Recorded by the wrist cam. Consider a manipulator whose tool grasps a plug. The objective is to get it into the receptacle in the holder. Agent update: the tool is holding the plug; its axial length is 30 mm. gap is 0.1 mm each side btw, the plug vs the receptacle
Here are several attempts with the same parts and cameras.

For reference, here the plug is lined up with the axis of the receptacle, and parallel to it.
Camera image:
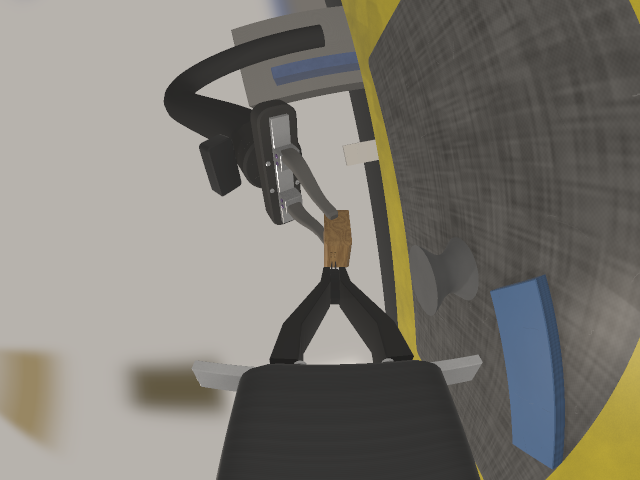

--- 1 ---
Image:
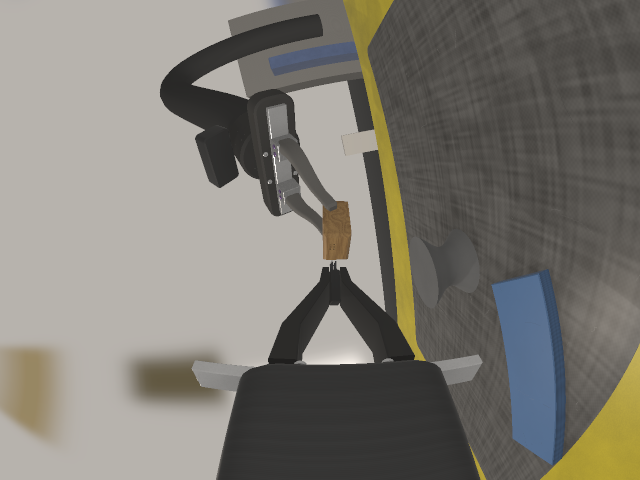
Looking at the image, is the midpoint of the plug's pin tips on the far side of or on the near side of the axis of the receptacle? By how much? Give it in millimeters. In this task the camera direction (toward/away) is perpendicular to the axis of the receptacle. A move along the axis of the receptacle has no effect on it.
Far side, 4.2 mm

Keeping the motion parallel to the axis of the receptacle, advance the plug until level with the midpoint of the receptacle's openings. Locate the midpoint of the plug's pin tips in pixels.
(332, 250)

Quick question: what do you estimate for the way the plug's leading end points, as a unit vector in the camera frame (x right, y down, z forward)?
[-0.03, -0.84, 0.54]

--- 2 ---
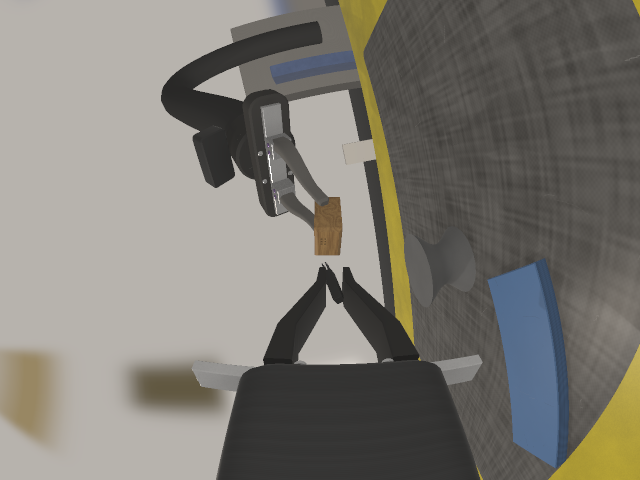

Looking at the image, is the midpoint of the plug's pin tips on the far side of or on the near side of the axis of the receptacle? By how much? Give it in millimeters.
Far side, 10.2 mm

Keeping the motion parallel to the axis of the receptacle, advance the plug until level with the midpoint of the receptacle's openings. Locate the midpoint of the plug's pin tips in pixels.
(324, 251)

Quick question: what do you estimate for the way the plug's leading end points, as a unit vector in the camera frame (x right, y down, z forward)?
[-0.30, -0.72, 0.63]
